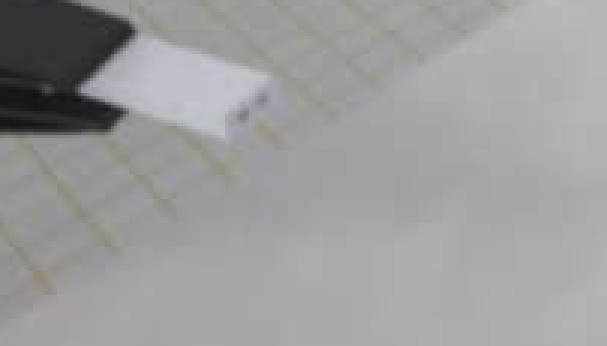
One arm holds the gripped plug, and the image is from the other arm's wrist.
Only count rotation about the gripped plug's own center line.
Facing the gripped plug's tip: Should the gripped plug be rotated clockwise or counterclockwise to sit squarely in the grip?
counterclockwise
